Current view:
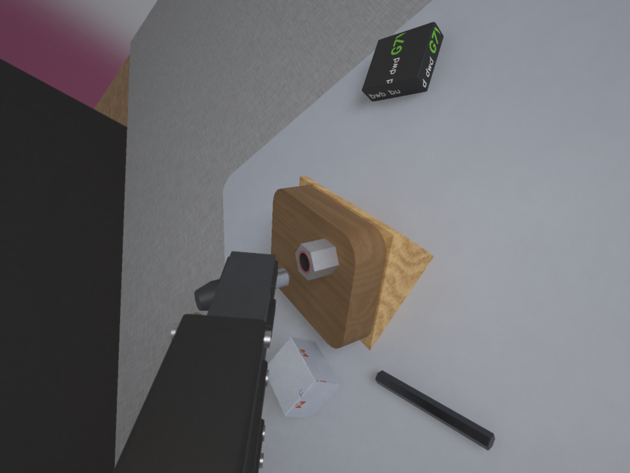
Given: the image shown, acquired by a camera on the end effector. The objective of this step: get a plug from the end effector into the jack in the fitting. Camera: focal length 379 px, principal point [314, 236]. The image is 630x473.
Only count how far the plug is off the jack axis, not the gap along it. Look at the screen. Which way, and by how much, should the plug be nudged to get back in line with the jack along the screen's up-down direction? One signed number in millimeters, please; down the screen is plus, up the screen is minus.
-4.1 mm
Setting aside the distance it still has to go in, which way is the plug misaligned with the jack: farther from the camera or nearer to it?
Farther
